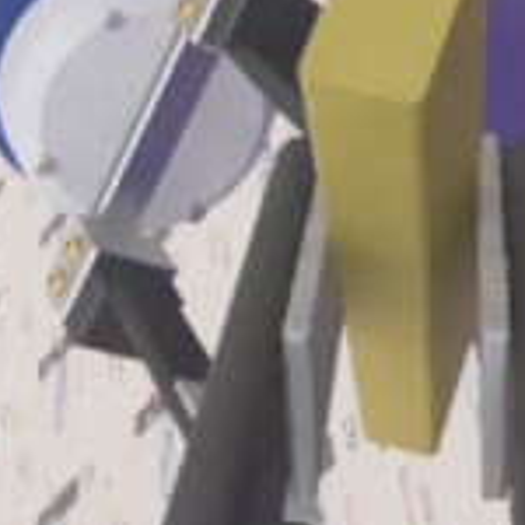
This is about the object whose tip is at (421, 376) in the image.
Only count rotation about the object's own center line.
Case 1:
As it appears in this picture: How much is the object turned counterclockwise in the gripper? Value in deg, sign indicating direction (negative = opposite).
-16
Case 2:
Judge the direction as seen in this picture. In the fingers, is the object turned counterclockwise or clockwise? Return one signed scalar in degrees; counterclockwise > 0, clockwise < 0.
-16
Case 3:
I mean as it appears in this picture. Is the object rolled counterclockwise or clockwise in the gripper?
clockwise
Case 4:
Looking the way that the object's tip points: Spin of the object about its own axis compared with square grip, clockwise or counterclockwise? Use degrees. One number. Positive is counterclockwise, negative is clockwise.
-16
